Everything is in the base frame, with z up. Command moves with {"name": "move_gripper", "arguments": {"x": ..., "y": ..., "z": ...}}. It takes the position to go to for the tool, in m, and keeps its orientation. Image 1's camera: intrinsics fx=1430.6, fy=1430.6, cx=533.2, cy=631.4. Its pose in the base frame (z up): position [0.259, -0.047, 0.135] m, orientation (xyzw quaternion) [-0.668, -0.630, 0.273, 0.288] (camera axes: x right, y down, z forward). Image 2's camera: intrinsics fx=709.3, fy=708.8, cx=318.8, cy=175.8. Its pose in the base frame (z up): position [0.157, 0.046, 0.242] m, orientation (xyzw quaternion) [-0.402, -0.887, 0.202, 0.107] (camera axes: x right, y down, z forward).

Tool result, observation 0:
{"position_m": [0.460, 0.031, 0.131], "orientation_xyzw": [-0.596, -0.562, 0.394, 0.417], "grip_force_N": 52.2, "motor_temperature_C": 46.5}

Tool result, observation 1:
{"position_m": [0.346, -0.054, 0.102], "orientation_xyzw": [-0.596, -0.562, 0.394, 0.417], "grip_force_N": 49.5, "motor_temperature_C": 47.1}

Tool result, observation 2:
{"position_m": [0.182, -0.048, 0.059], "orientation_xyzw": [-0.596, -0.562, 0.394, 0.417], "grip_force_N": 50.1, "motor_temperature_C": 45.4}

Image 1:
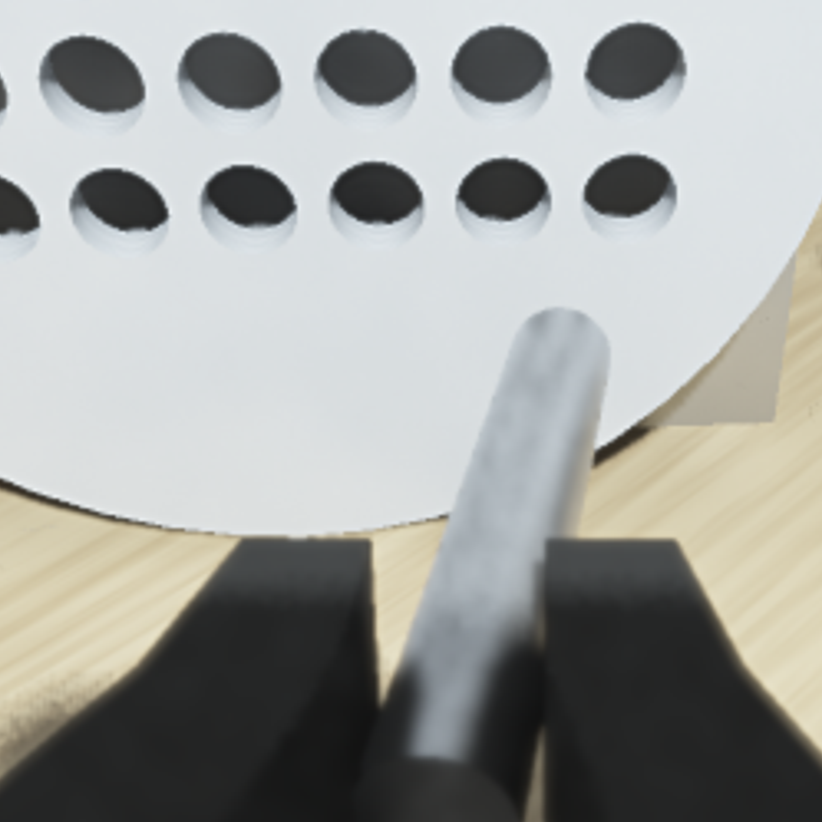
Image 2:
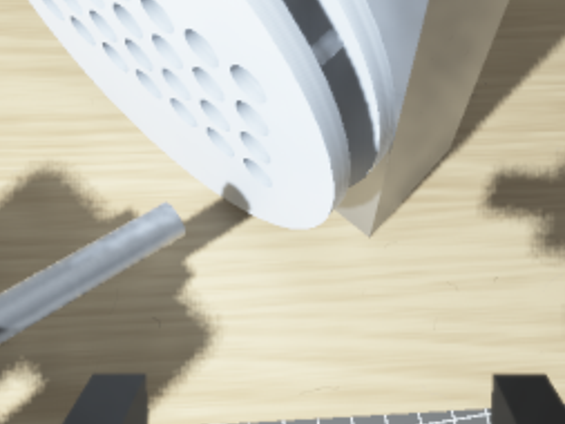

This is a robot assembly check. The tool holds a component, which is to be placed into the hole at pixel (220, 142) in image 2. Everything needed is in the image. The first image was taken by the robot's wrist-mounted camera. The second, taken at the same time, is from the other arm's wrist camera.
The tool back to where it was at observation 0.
{"name": "move_gripper", "arguments": {"x": 0.460, "y": 0.031, "z": 0.131}}

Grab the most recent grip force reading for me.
50.1 N
